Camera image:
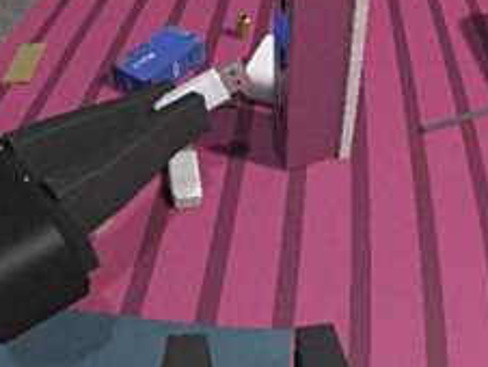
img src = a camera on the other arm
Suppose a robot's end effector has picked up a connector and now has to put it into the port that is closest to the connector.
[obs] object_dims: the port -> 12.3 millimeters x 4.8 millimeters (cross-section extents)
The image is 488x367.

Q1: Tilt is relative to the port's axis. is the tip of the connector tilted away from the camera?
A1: no
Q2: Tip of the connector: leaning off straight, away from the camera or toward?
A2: Toward
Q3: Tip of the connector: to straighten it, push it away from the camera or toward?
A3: Away
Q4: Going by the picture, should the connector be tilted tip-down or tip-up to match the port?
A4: tip-down
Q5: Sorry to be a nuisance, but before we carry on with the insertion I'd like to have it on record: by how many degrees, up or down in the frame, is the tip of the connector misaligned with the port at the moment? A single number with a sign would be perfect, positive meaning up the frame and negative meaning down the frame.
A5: +16°
